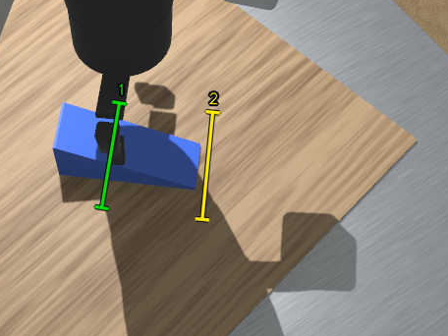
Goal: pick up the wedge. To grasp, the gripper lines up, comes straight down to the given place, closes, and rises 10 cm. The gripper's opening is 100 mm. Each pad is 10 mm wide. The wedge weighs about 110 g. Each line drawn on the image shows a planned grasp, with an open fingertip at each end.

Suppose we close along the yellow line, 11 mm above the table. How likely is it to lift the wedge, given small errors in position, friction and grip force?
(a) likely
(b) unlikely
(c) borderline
b
